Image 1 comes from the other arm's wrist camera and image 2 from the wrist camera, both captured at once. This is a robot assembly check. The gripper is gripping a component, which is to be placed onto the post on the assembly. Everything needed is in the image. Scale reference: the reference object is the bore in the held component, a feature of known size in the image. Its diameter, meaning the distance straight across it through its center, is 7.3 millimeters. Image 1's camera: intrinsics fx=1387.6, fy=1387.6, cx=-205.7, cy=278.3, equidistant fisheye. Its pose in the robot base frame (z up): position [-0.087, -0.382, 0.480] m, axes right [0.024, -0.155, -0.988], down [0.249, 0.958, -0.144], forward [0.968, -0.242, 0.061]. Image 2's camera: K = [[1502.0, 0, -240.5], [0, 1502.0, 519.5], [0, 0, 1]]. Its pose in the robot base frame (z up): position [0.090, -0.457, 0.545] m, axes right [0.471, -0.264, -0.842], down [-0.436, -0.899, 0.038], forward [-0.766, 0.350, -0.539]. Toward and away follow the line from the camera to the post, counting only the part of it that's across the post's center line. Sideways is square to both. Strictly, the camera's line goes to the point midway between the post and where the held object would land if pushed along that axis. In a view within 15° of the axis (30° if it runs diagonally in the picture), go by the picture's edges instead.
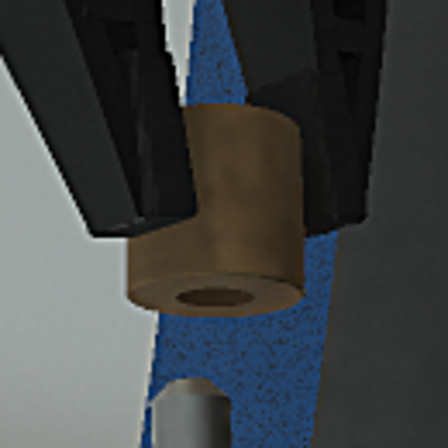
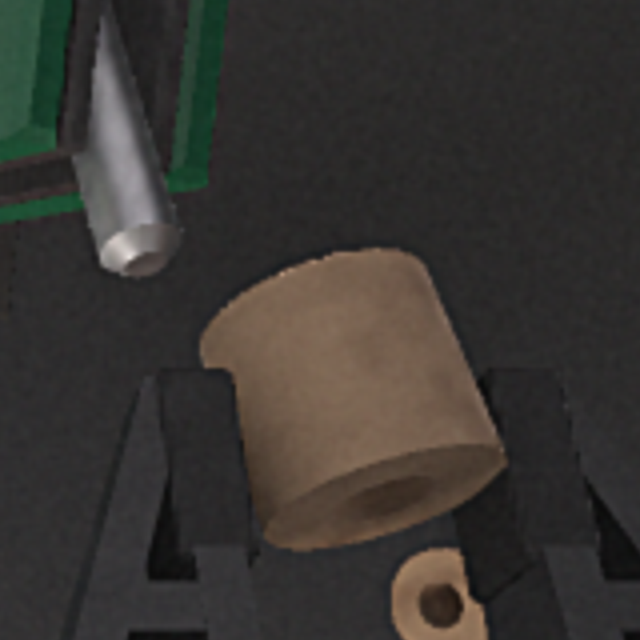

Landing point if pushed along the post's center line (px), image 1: (222, 398)
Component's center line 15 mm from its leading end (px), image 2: (380, 493)
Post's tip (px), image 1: (189, 381)
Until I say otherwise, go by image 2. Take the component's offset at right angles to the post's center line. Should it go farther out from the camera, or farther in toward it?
Farther out from the camera, 1.0 mm.
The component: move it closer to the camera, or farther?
Farther
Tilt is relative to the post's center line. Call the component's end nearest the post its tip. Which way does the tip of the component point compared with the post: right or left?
Left
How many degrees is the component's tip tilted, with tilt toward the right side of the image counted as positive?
-2°
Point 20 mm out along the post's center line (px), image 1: (172, 150)
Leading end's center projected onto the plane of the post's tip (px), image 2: (275, 212)
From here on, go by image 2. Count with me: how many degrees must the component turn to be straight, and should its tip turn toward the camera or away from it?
3 degrees, away from the camera.
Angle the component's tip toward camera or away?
away
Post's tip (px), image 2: (145, 264)
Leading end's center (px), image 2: (309, 311)
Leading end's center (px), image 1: (215, 297)
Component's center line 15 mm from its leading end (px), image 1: (213, 141)
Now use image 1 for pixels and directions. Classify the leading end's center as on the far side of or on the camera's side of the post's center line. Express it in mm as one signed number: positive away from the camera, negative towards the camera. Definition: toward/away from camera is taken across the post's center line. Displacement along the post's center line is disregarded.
+9.9
